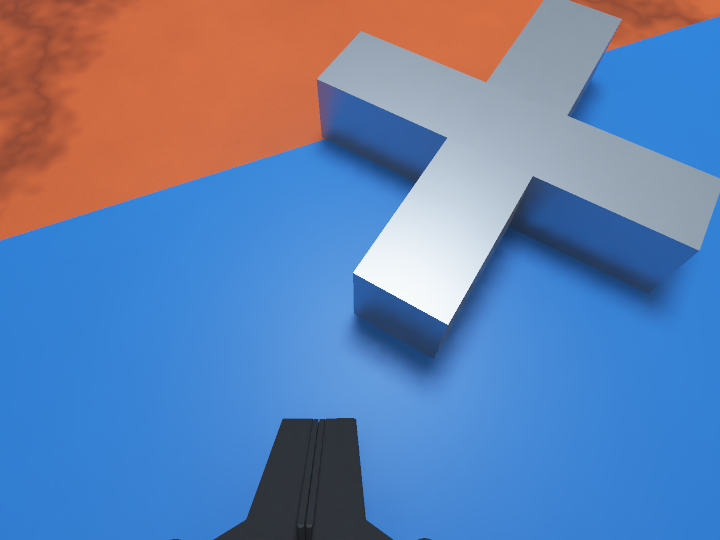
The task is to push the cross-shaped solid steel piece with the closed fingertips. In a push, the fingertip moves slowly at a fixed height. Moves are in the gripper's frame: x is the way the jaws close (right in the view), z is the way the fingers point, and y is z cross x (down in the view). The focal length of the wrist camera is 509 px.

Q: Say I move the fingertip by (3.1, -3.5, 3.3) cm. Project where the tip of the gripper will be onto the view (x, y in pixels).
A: (425, 273)

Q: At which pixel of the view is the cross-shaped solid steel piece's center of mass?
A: (497, 155)

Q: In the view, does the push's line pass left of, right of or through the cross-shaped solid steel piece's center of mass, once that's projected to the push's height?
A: Through it

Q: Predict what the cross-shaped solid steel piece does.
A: It slides along with almost no turn.
